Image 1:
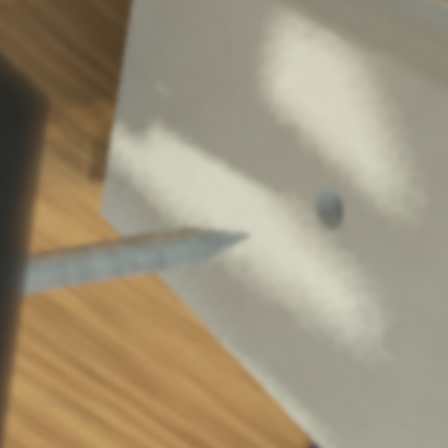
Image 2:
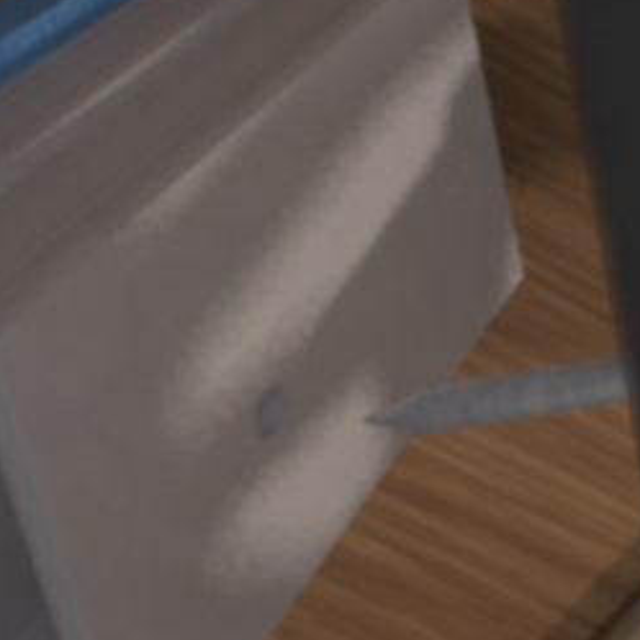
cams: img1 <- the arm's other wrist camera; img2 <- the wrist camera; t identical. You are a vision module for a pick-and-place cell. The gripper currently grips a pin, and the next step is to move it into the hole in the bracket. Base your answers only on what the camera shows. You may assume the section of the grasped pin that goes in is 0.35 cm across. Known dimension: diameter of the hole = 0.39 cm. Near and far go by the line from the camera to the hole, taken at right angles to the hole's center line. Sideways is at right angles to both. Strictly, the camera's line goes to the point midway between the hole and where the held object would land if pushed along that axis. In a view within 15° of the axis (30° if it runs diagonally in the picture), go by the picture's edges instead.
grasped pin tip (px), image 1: (248, 235)
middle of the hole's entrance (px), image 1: (329, 208)
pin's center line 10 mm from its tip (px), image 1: (140, 254)
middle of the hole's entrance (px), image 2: (271, 411)
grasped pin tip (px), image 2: (366, 420)
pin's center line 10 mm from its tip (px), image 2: (491, 399)
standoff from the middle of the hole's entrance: 9 mm
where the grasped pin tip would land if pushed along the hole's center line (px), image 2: (248, 423)
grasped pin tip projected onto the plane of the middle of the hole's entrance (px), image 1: (344, 232)

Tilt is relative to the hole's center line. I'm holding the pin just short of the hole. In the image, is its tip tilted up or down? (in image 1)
Up

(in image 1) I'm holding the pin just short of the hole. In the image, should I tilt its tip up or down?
Down

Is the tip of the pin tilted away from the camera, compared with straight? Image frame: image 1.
No

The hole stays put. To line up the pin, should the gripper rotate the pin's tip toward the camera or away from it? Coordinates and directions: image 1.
Rotate the tip 5° away from the camera.

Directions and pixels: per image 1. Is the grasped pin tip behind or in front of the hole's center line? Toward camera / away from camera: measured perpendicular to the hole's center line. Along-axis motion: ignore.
in front

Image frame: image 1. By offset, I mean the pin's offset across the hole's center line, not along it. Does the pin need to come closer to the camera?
No.

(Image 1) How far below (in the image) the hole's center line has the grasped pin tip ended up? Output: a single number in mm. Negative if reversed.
2
